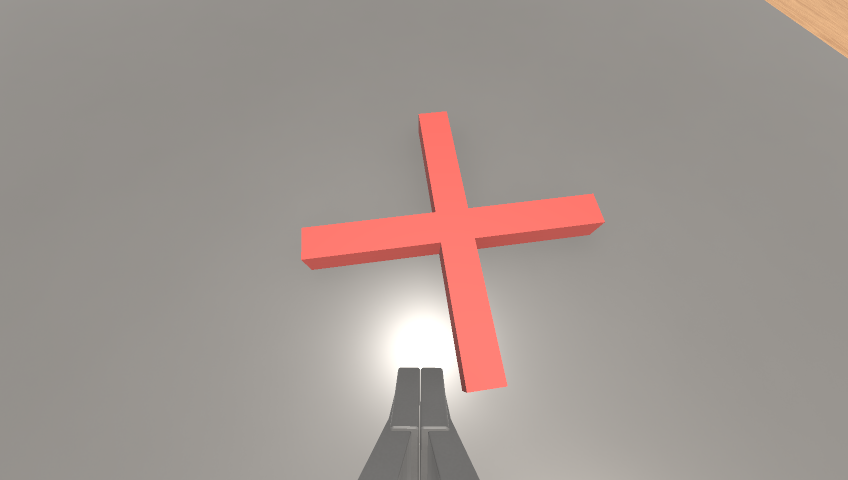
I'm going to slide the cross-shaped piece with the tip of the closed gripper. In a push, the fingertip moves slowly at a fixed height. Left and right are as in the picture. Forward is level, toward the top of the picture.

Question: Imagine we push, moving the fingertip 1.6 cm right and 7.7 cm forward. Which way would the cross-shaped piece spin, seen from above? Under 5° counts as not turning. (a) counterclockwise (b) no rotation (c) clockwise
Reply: b
